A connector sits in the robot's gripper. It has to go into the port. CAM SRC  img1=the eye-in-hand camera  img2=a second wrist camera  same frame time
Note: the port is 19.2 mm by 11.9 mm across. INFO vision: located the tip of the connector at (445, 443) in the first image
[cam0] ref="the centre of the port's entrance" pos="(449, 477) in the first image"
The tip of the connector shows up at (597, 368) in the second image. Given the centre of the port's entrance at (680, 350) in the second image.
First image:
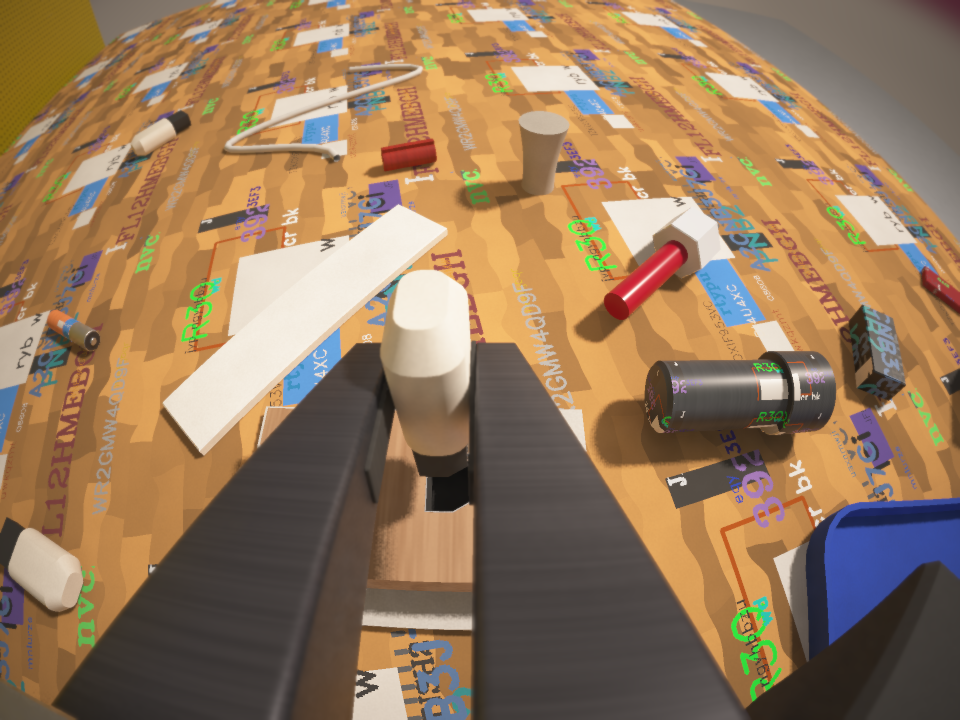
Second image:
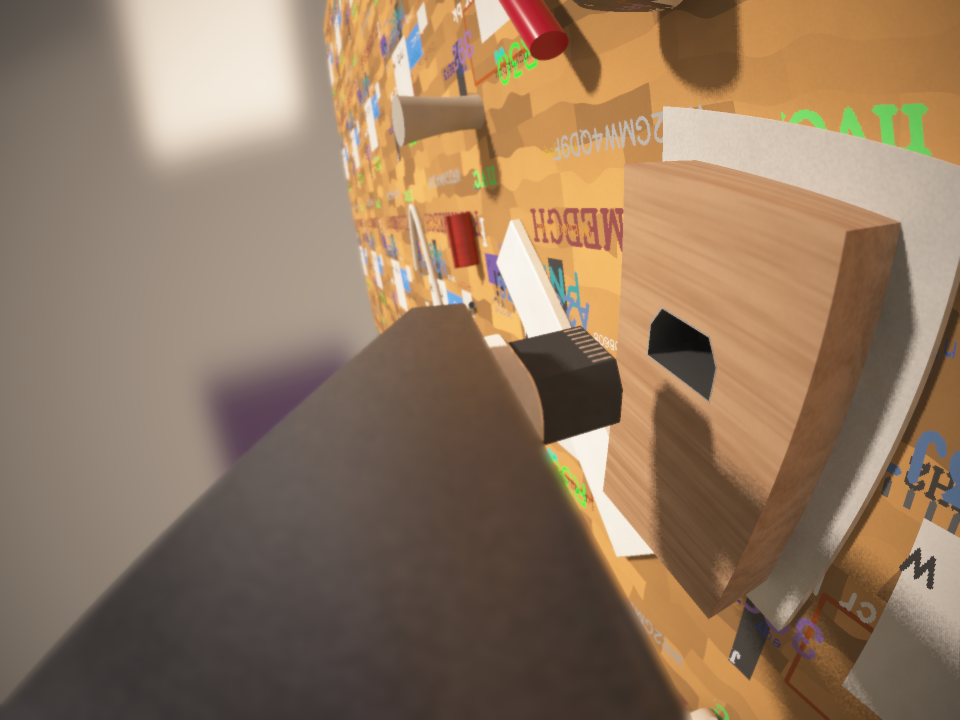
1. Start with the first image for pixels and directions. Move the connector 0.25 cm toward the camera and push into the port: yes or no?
No. Swing the connector's tail end 5.2° toward the camera, pivoting on its tip. Then make that move, and guide it straight in.
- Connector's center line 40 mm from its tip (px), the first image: (426, 331)
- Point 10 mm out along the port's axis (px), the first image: (446, 464)
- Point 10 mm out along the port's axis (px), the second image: (640, 363)
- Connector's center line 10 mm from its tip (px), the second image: (546, 381)
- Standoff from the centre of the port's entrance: 1.78 cm
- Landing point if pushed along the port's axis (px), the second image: (672, 344)
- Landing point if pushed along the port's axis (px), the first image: (448, 469)
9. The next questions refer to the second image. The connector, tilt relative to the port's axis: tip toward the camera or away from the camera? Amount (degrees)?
Toward, 5.0°
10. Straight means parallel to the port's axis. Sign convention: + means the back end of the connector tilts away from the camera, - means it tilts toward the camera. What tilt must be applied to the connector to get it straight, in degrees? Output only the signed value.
-5.0
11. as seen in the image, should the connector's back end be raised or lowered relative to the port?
it should be lowered.
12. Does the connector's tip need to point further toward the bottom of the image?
No
